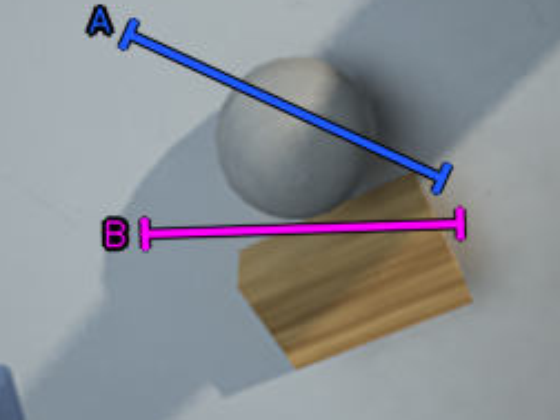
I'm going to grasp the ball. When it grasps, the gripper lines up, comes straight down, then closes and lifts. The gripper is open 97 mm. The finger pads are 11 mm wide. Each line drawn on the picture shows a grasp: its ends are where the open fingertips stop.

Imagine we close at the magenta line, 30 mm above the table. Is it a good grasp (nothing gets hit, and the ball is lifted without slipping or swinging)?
No.
